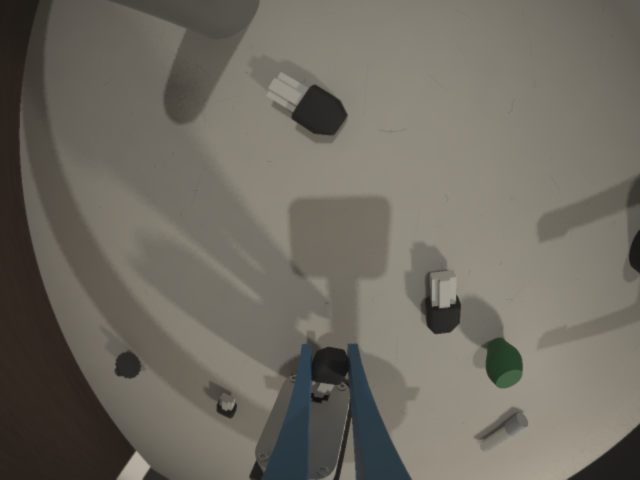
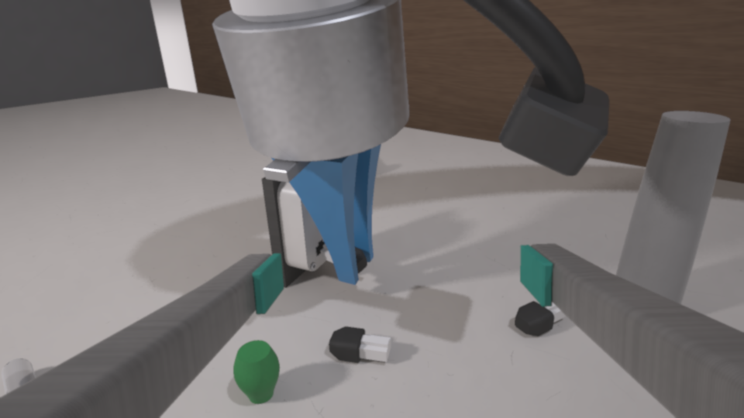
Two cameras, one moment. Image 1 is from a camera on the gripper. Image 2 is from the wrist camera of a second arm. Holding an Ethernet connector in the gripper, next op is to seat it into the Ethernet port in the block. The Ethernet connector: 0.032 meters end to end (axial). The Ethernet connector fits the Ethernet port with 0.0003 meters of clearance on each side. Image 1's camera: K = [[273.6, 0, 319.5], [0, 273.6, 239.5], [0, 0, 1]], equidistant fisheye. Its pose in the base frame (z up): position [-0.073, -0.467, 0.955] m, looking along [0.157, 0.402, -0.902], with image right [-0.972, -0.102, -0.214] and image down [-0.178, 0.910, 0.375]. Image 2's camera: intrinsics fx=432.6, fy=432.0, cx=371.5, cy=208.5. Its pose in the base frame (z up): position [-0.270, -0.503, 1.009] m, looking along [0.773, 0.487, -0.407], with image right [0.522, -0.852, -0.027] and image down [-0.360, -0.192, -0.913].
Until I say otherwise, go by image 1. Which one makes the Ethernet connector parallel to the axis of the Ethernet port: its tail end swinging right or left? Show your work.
Tip at [318, 389]
30 mm back along its center line: [334, 356]
If it were straight, that would be at [318, 353]
The difference has a component of 16.3 px right
At about 2.06 px/mm, that's 16.3 / 2.06 = 7.9 mm
Its tail end leans asin(7.9 / 30) = 15° that way, so its tip points left
Answer: left
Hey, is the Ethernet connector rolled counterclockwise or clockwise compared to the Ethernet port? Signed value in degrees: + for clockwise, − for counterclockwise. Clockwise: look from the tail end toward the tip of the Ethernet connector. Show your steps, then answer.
Across its tip, its midline runs from [308, 387] to [328, 390]
Matched to the Ethernet port, that would run from [308, 386] to [328, 392]
So it's rolled about 12° counterclockwise
Answer: -12
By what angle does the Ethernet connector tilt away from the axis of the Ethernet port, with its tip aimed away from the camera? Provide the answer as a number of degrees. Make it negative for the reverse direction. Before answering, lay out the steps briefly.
Tip at [318, 389]
30 mm back along its center line: [334, 356]
If it were straight, that would be at [318, 353]
The difference has a component of 1.8 px toward the camera
At about 1.46 px/mm, that's 1.8 / 1.46 = 1.2 mm
Its tail end leans asin(1.2 / 30) = 2° that way, so its tip points away from the camera
Answer: 2
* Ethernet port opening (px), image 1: [318, 394]
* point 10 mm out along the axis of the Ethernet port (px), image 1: [318, 384]
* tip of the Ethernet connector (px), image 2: [327, 249]
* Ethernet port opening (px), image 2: [320, 248]
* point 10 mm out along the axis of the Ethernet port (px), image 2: [333, 250]
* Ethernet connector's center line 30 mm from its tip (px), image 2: [359, 264]
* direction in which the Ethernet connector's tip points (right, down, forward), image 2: [-0.76, -0.27, 0.60]
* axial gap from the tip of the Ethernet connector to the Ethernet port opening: 4.9 mm
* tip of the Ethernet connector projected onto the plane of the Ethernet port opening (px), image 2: [320, 248]
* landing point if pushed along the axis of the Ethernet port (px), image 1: [318, 394]
